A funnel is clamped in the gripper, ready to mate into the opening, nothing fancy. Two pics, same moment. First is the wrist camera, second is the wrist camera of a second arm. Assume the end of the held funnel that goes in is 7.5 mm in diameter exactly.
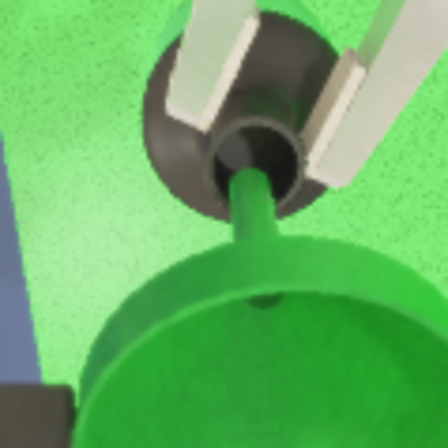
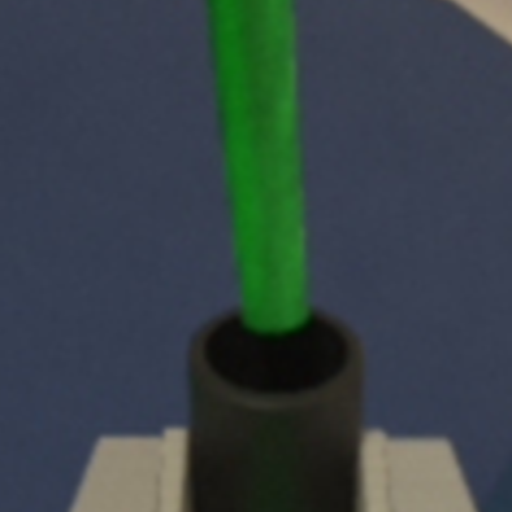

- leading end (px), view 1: [249, 186]
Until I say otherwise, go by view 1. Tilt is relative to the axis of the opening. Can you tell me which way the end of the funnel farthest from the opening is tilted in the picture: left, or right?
Right
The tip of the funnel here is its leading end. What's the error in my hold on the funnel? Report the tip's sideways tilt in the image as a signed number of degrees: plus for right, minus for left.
-1.8°
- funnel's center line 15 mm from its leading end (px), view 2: [260, 160]
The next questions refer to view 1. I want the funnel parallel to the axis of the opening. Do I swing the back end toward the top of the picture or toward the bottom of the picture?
up
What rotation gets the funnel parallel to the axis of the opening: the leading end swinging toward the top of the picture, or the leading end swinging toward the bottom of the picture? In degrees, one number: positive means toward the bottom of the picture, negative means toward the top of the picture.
10.4
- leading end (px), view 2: [274, 315]
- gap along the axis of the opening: 1.9 mm
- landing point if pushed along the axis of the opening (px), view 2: [274, 333]
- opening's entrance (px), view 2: [276, 349]
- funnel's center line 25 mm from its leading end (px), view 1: [259, 265]
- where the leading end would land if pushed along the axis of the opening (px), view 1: [249, 183]
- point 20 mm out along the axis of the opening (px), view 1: [260, 203]
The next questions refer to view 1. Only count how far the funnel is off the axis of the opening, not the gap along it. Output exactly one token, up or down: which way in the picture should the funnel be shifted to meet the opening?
up
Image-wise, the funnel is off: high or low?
Low
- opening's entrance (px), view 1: [255, 167]
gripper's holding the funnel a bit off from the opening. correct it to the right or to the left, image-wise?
to the right
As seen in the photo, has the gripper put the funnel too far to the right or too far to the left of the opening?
It has put it too far to the left.
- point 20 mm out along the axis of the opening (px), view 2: [280, 154]
